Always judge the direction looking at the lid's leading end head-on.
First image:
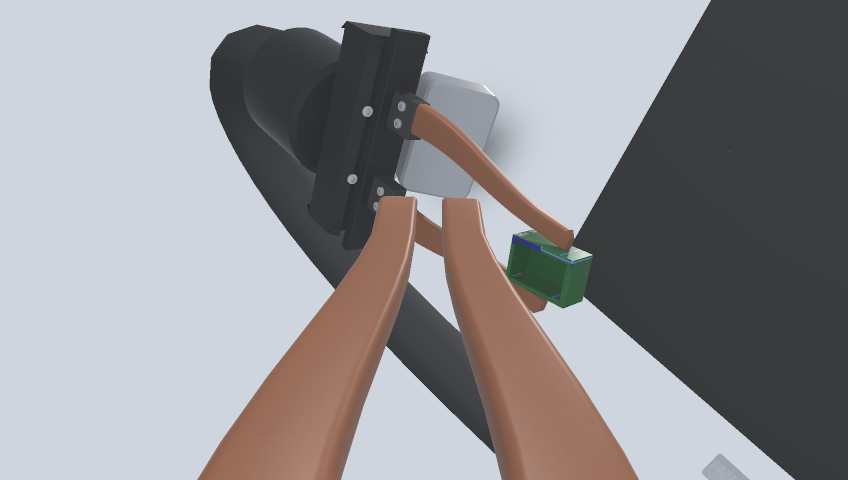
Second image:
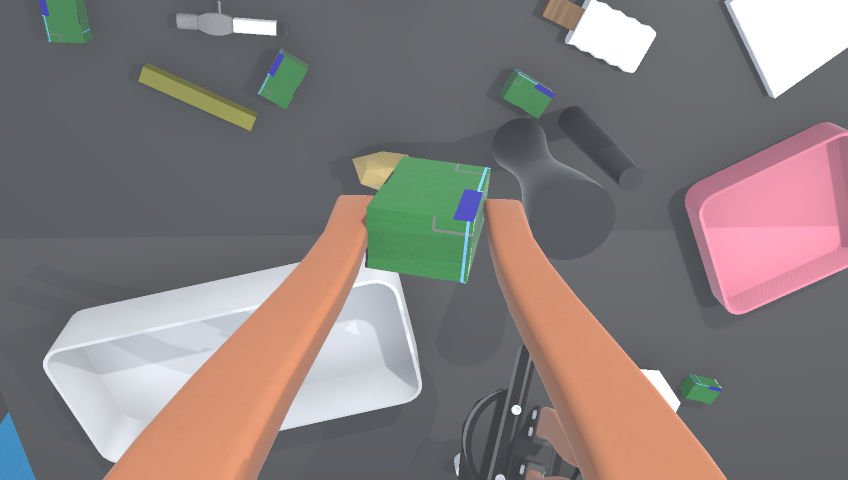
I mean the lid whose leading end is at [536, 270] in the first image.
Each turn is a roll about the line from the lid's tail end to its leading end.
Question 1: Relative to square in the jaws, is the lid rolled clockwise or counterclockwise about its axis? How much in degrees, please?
10° counterclockwise
